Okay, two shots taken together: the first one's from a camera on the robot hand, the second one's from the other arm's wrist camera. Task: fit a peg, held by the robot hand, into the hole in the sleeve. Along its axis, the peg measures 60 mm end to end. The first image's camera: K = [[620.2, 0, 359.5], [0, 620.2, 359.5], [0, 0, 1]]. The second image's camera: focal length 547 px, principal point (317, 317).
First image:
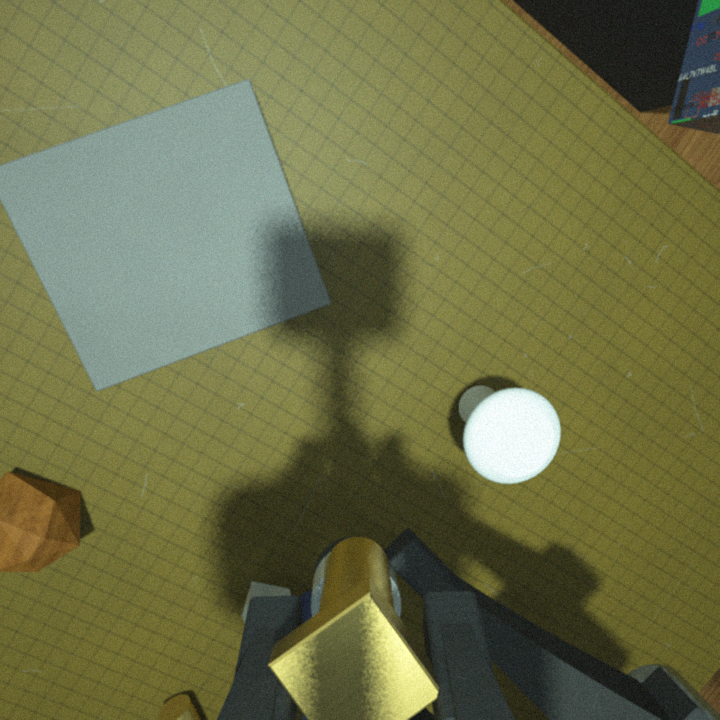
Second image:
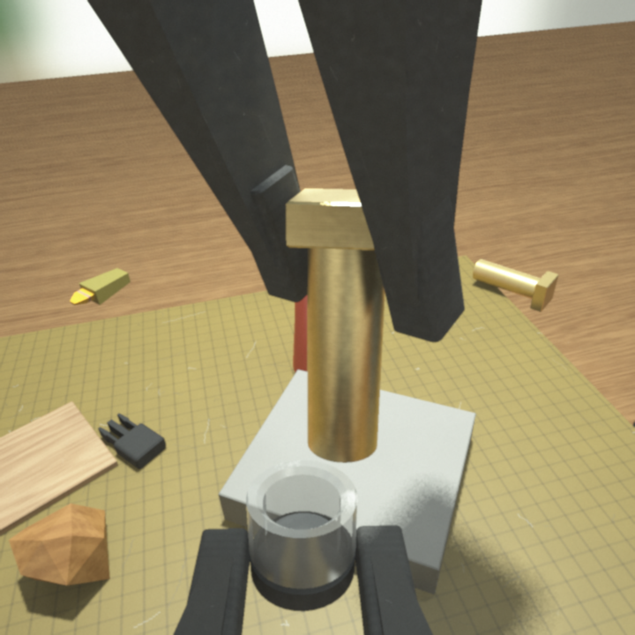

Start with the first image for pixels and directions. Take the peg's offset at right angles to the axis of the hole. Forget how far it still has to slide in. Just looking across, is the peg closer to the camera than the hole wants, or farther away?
closer

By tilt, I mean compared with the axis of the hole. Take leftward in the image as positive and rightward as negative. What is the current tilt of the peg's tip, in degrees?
-2°

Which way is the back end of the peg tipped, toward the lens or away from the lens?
Toward the lens

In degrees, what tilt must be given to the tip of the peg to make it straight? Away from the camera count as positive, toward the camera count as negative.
-3°
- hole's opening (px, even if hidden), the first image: (356, 606)
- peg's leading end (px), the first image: (357, 568)
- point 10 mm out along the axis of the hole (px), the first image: (357, 623)
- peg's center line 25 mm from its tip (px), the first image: (357, 604)
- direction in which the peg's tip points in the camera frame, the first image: [0.00, 0.00, 1.00]
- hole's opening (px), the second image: (301, 495)
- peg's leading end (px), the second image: (342, 442)
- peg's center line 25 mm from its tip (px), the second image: (344, 348)
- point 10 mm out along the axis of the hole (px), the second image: (301, 460)
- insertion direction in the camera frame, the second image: [0.00, 0.92, 0.40]
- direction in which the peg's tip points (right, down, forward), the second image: [-0.01, 0.94, 0.34]
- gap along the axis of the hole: 7.5 mm
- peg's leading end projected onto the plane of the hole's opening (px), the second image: (341, 466)
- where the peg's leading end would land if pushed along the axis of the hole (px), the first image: (356, 557)

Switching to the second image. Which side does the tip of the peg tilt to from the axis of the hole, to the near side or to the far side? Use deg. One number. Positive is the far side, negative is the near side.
-4

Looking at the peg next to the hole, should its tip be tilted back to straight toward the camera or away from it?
Its tip should be tilted back away from the camera.
